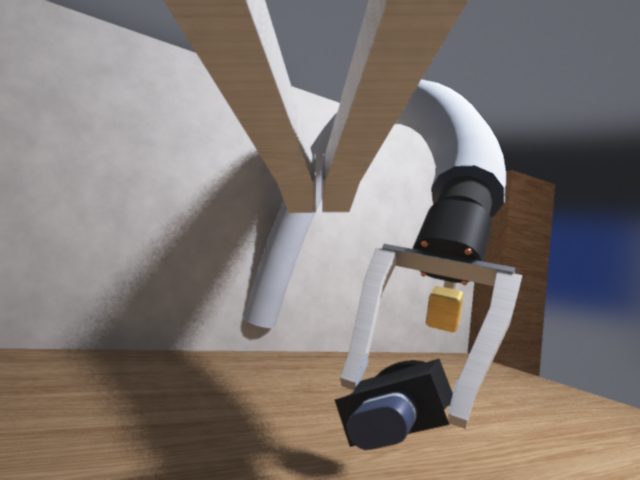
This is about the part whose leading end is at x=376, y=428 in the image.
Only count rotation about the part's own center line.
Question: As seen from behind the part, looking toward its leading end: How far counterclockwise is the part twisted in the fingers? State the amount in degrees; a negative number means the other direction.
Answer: -32
